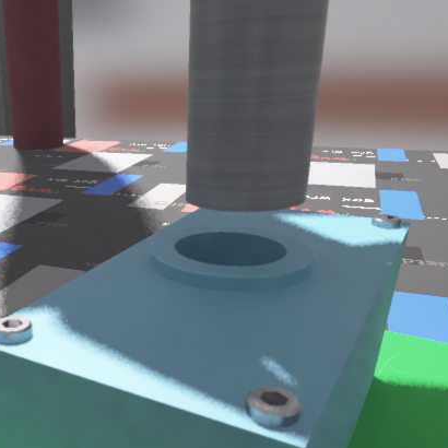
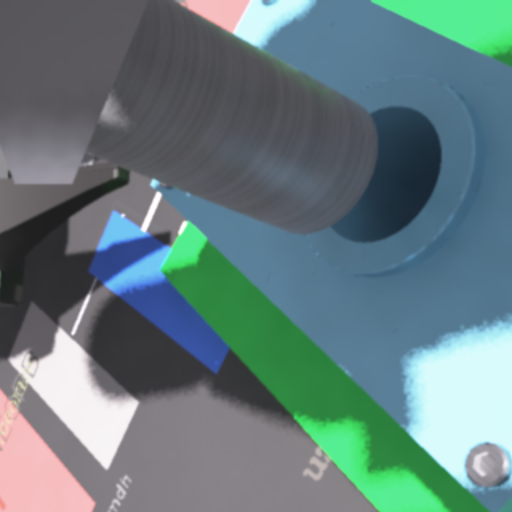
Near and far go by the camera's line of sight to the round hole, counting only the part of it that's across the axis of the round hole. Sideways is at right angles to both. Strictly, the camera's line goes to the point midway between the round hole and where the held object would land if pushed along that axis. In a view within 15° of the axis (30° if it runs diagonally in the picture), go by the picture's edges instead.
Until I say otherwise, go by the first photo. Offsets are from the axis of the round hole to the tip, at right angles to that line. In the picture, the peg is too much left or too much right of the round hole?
Too much right
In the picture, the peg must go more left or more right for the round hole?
More left
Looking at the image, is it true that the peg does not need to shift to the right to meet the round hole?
Yes
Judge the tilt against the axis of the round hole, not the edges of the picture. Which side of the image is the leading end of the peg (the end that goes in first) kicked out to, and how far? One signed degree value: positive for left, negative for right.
-2°
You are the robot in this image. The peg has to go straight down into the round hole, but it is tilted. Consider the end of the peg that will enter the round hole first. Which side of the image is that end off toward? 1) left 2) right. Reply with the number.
2
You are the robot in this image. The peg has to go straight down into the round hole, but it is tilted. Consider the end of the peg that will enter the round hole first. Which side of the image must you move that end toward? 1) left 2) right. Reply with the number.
1
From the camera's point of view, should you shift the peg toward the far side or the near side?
The far side
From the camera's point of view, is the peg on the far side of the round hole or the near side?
The near side
